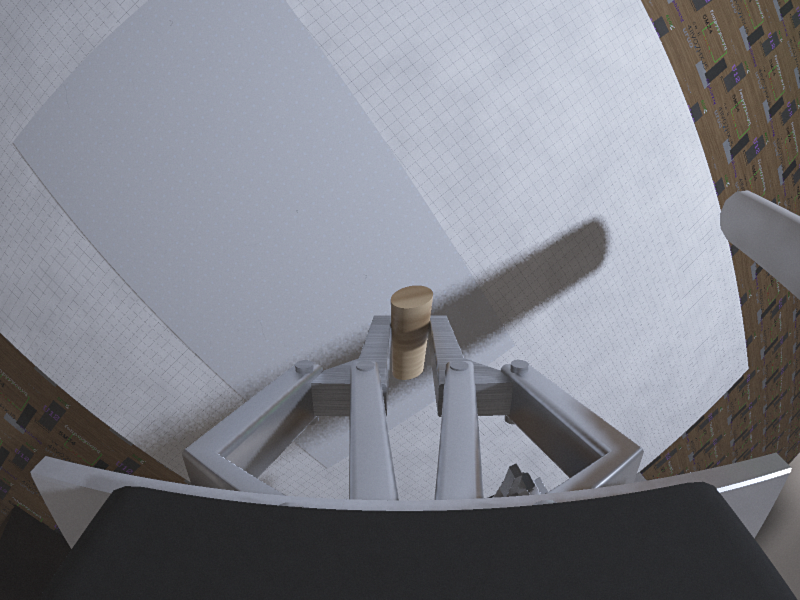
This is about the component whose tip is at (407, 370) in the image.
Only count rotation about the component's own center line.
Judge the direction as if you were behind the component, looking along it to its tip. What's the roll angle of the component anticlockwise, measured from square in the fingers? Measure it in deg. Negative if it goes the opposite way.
15

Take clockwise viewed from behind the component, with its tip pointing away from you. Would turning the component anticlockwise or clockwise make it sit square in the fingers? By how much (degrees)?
clockwise, 15 degrees
